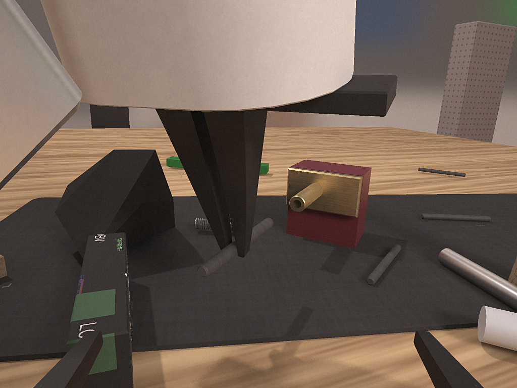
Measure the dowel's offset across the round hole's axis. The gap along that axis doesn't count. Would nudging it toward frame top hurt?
Yes
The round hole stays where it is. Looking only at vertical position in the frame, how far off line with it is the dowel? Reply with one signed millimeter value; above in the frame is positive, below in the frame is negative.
+2 mm
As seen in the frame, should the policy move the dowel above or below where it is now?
Below
